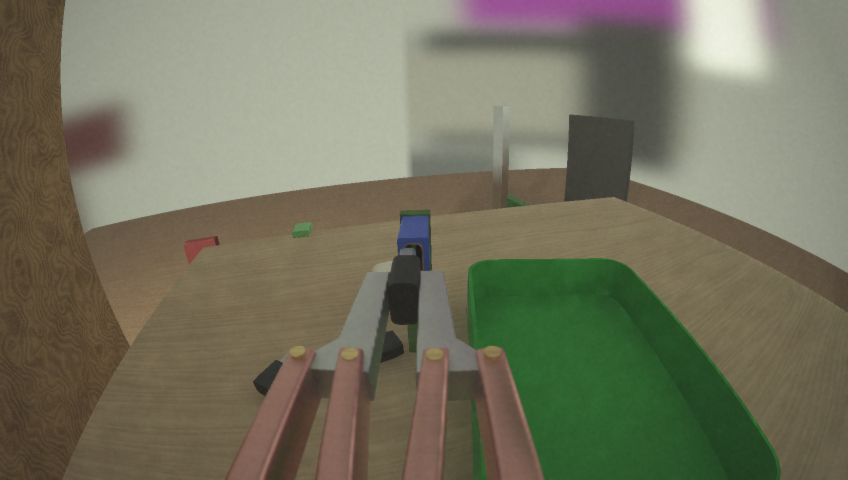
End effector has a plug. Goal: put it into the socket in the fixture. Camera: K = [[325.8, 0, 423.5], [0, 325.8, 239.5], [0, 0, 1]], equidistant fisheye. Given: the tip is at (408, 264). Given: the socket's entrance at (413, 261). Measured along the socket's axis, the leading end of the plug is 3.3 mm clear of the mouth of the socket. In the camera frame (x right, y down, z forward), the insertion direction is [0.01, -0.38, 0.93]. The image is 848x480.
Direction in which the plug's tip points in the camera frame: [0.01, -0.38, 0.93]
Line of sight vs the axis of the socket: 26°
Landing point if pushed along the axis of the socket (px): (409, 261)
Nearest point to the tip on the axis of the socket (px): (413, 264)
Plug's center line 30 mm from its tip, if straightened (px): (404, 298)
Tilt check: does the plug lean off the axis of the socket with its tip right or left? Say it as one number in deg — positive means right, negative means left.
0
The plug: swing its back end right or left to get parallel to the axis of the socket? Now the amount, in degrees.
0°
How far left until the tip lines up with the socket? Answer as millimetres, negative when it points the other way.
-2
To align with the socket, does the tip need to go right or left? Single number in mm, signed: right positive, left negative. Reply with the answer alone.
2
